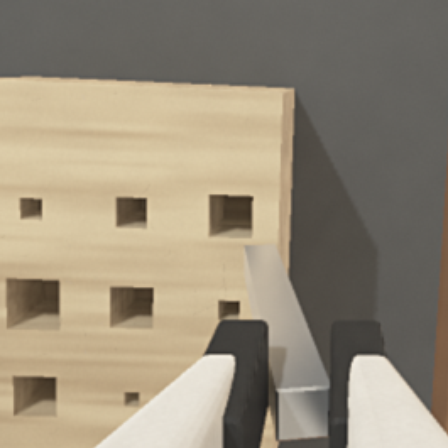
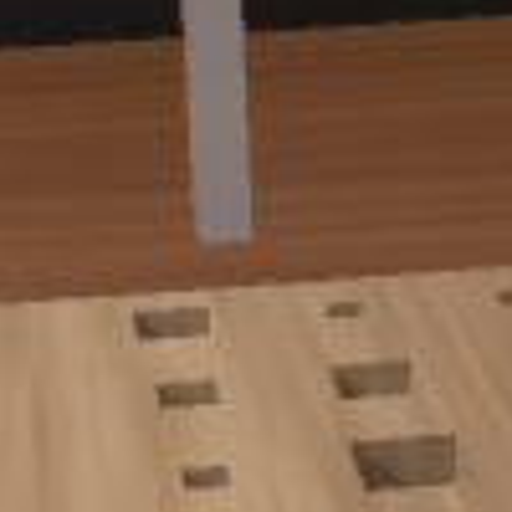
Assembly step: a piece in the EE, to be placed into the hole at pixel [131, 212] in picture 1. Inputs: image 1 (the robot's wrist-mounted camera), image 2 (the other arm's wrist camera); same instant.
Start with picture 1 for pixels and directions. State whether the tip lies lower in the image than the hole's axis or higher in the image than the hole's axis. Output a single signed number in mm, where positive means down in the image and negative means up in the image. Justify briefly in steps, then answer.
Tip at (259, 259), hole at (131, 212)
Gap along the axis ≈ 9.5 mm
Pushed straight in, it lands at (263, 250)
Its miss has a component of 38.5 px down in the image
Scale that way ≈ 3.75 px/mm
Offset = 38.5 / 3.75 = 10.3 mm
Answer: 10.3

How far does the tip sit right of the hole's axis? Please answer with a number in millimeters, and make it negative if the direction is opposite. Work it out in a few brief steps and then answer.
Tip at (259, 259), hole at (131, 212)
Gap along the axis ≈ 9.5 mm
Pushed straight in, it lands at (263, 250)
Its miss has a component of 130.7 px right
Scale that way ≈ 3.86 px/mm
Offset = 130.7 / 3.86 = 33.9 mm
Answer: 33.9

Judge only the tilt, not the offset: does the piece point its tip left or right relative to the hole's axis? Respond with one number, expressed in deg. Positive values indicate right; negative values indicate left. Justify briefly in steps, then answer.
Tip at (259, 259)
50 mm back along its center line: (279, 330)
If it were straight, that would be at (231, 329)
The difference has a component of 47.9 px right
At about 5.49 px/mm, that's 47.9 / 5.49 = 8.7 mm
Its back end leans asin(8.7 / 50) = 10° that way, so its tip points left
Answer: -10
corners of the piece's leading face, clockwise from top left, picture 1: (244, 244), (275, 244), (275, 273), (244, 275)
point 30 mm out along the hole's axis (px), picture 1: (93, 239)
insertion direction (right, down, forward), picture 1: [-0.03, -0.15, 0.99]
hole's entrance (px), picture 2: (187, 393)
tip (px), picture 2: (223, 237)
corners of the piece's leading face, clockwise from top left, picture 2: (194, 235), (245, 231), (252, 239), (200, 243)
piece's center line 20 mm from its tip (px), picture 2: (216, 101)
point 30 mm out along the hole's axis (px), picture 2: (177, 179)
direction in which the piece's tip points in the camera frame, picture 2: [0.06, 0.96, 0.27]
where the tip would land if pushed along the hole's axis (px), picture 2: (225, 297)
